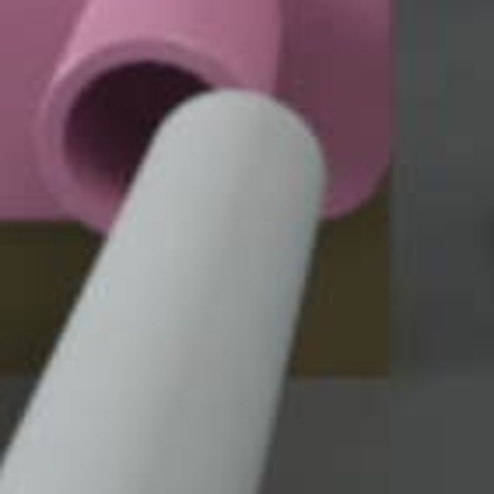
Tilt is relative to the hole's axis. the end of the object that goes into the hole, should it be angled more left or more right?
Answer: left
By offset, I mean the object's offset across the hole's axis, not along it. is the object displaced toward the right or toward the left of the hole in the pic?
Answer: toward the right
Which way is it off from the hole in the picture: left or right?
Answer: Right
